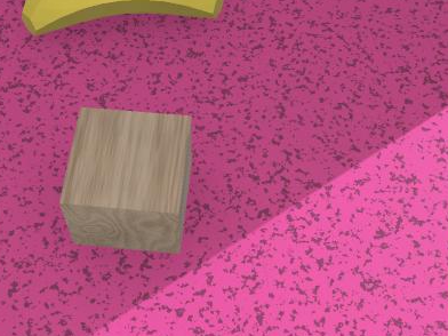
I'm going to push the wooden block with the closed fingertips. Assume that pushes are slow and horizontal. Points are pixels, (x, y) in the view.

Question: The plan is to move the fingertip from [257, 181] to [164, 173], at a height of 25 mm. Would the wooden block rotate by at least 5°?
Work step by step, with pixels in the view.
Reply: In the view, it goes mostly left.
The center of mass is at [131, 181]. Projected to the push's height, it's at [129, 170].
The push's line passes through the center of mass.
Pushing left, through the center of mass, slides it with almost no turn.
Answer: No.
